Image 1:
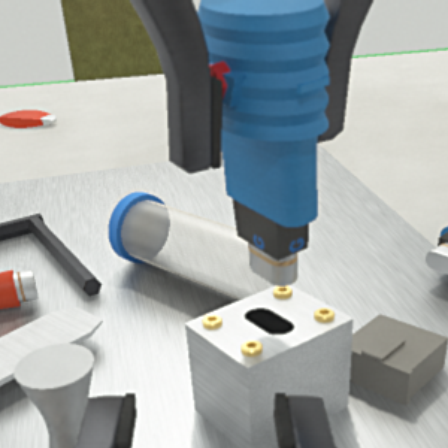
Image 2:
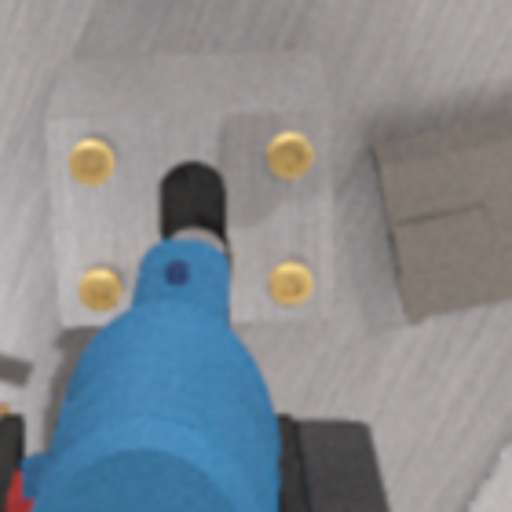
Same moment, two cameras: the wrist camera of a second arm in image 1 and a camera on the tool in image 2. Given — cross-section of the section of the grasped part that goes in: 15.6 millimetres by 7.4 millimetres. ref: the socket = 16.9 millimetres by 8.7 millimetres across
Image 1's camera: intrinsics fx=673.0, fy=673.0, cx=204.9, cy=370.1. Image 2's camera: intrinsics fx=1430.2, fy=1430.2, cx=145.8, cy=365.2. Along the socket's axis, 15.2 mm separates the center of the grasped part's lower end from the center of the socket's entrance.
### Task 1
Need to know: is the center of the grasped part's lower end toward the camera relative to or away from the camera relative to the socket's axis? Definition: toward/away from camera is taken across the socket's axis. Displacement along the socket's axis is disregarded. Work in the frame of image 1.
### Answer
Toward

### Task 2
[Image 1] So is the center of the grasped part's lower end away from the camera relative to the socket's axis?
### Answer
No

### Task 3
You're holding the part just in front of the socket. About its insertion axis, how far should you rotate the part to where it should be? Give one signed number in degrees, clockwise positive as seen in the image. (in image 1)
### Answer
-2.7°

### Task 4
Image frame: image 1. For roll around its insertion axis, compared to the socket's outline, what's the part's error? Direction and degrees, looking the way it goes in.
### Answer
Clockwise 2.7°

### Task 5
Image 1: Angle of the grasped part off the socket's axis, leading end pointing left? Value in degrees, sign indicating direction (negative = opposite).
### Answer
-1.8

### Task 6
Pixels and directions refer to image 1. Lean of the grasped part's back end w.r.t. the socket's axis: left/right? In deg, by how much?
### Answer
1.8 deg left

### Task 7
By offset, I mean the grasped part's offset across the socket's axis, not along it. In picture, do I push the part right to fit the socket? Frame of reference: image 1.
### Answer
No

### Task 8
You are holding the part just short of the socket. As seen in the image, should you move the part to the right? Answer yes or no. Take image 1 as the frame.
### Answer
No

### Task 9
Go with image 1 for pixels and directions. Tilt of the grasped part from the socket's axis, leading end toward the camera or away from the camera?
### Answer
Away
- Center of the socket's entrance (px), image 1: (268, 321)
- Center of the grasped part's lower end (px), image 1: (273, 273)
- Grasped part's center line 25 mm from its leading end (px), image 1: (268, 181)
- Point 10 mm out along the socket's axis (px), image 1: (268, 288)
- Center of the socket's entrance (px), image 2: (193, 223)
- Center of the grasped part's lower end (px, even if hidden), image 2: (195, 286)
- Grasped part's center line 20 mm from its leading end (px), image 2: (182, 365)
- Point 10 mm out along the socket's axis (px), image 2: (193, 252)
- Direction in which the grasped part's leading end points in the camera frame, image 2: [0.09, -0.47, 0.87]
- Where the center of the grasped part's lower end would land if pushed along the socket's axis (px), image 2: (194, 239)
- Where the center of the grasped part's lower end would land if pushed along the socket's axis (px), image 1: (274, 324)

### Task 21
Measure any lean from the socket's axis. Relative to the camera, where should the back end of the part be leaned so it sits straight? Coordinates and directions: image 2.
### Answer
Toward the camera

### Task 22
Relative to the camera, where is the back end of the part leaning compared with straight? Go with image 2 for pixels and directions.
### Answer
Away from the camera

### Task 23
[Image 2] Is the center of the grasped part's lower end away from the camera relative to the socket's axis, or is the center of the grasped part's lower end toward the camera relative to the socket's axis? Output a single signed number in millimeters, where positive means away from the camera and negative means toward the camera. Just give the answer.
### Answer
2.3

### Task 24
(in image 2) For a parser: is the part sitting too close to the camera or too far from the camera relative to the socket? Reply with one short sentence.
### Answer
It is too far from the camera.
